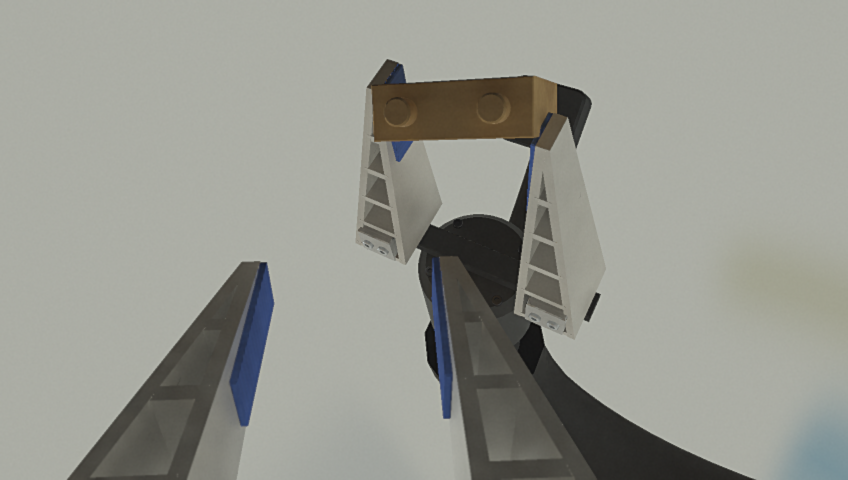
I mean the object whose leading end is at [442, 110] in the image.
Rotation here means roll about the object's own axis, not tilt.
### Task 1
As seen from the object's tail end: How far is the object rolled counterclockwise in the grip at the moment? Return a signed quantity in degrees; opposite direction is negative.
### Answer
-20
